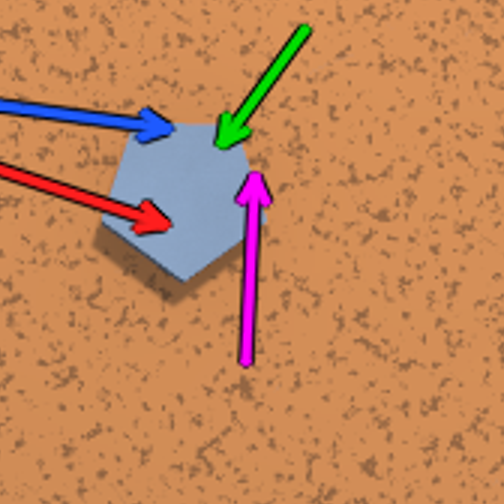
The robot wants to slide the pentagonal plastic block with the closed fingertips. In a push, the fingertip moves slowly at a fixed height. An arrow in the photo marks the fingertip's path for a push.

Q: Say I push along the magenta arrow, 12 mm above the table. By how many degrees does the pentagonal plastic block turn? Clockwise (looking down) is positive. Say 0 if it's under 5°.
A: -33

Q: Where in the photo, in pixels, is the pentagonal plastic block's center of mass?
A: (183, 196)

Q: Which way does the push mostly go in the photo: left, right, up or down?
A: up

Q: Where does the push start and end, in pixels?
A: From (246, 362) to (255, 177)
